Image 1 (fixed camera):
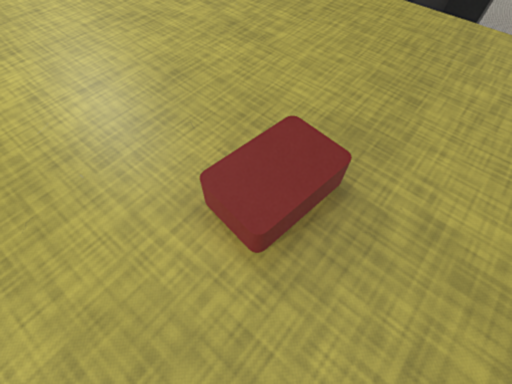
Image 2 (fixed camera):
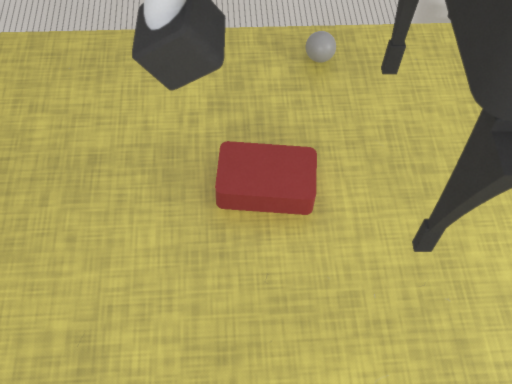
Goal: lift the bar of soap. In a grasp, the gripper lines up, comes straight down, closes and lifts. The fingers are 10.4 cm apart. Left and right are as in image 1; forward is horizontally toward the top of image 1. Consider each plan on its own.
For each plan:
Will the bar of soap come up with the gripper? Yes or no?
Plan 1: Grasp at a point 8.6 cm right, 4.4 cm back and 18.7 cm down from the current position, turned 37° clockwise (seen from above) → No
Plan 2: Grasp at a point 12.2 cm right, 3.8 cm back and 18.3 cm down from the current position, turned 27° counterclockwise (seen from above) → Yes
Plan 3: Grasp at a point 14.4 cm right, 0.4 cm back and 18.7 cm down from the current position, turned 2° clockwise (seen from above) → Yes
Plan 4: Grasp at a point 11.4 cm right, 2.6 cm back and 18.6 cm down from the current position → Yes
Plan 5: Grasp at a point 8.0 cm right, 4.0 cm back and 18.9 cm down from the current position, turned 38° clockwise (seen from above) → No
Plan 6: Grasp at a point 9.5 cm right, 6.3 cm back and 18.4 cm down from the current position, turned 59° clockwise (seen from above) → No
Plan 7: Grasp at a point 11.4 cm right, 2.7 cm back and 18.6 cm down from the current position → Yes
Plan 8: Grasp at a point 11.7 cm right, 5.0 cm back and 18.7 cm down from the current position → Yes
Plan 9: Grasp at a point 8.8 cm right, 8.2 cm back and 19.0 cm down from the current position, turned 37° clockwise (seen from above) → No
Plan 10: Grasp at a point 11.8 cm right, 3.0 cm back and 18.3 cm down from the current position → Yes
